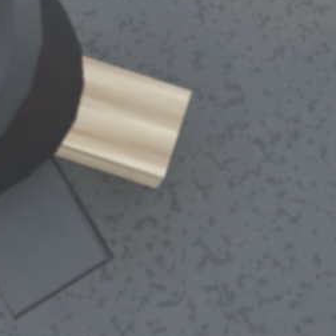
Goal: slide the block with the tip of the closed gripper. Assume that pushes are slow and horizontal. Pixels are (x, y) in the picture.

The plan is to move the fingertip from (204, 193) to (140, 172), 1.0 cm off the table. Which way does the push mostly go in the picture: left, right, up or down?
left

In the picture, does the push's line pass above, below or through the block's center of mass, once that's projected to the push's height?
Below it

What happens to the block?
It slides, and turns clockwise by about 25° (seen from above).
